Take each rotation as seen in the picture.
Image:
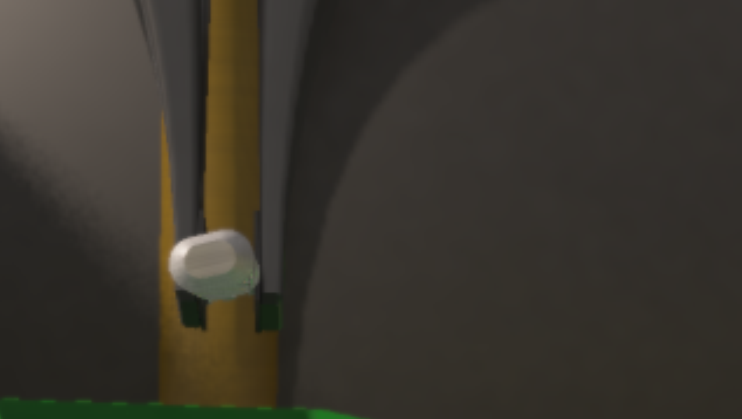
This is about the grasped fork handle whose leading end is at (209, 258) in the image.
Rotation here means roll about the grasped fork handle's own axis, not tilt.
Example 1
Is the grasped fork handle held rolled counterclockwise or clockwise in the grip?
Counterclockwise
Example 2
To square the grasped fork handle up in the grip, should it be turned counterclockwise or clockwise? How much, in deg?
Clockwise, 14°
